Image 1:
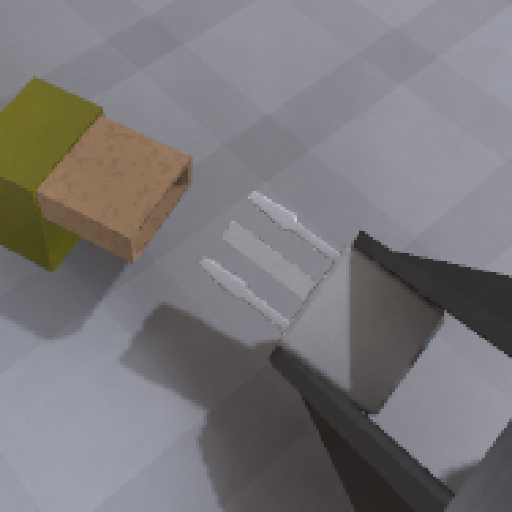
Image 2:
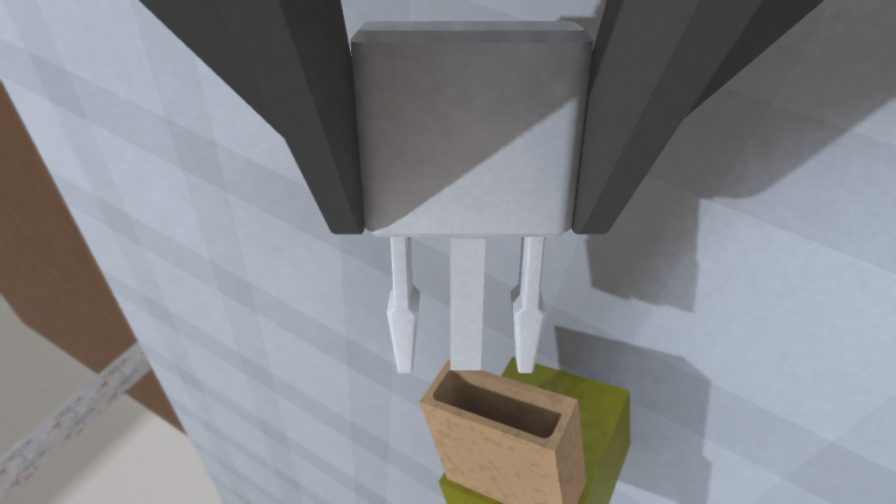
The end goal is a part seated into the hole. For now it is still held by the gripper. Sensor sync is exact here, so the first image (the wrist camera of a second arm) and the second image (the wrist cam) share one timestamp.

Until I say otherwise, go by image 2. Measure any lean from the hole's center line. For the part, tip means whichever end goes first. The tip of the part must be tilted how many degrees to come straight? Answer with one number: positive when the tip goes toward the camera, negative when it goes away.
-7°

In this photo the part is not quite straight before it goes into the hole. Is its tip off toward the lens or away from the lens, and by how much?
Toward the lens, 7°

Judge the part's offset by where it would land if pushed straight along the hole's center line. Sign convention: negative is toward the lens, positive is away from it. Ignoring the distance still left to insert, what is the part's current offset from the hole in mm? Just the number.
-3.7

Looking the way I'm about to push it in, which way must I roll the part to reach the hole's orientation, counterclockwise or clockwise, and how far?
Clockwise, 31°.

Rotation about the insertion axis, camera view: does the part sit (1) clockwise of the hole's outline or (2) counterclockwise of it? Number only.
2

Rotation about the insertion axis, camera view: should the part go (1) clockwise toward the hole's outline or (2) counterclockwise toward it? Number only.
1

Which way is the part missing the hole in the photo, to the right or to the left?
It's missing it to the left.

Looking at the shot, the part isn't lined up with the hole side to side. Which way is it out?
Left

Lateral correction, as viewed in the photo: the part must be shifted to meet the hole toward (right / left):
Right

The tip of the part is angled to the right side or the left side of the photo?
It is angled to the left side.

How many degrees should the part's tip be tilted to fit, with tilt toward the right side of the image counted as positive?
12°

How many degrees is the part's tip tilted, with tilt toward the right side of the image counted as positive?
-12°
